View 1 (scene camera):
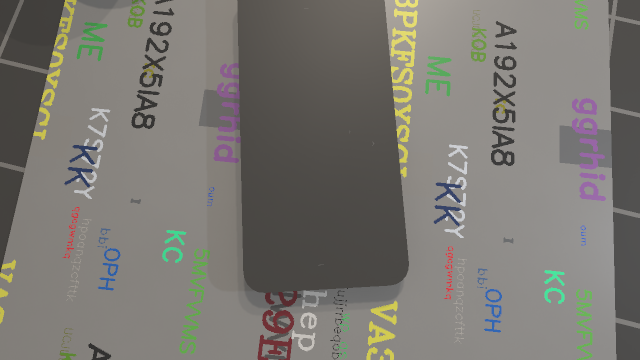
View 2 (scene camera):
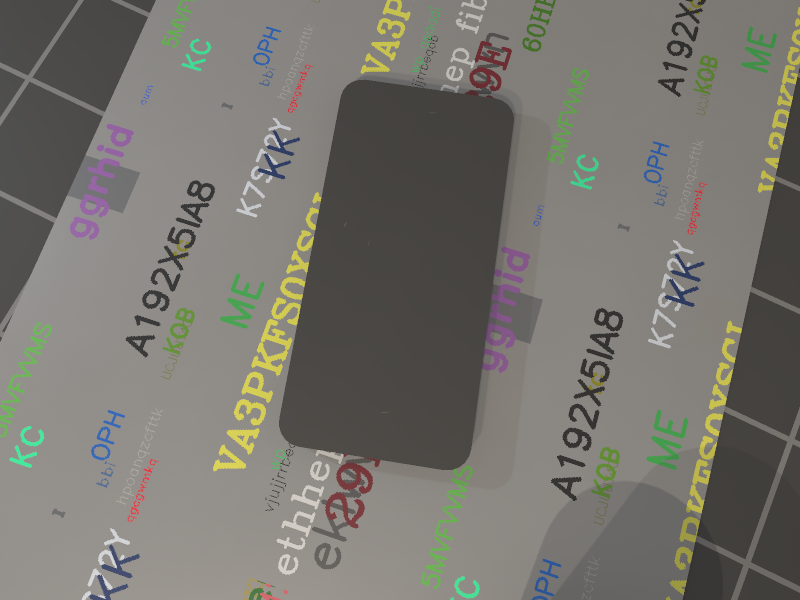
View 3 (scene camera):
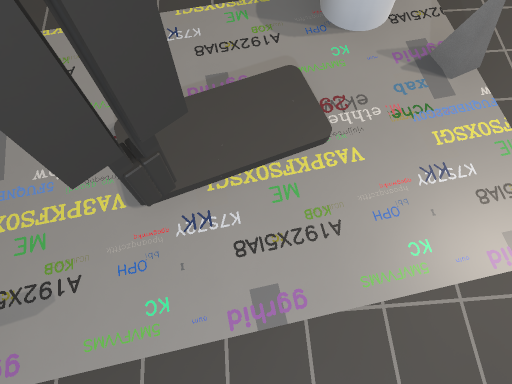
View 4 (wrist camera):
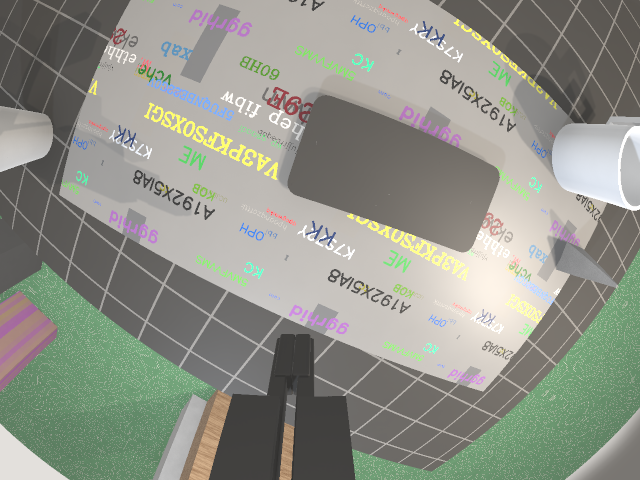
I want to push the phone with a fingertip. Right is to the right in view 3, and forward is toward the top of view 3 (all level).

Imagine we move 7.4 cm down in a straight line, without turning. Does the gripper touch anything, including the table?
No
